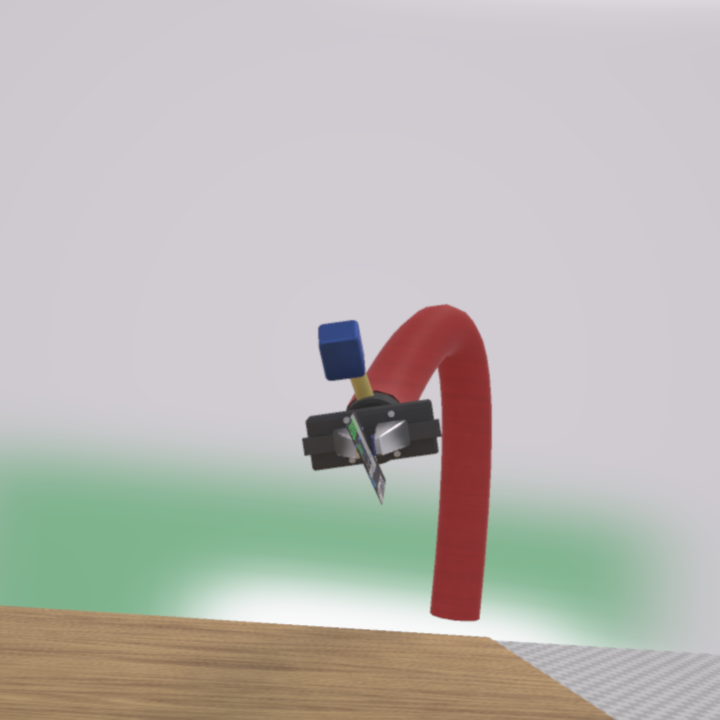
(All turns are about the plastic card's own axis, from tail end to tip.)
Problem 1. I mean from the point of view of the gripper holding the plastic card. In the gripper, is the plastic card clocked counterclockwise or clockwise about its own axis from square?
Clockwise
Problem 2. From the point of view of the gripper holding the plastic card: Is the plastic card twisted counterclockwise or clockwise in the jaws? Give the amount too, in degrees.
16° clockwise
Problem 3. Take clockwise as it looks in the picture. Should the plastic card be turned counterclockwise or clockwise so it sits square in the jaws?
Clockwise
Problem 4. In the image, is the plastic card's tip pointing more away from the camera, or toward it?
Toward
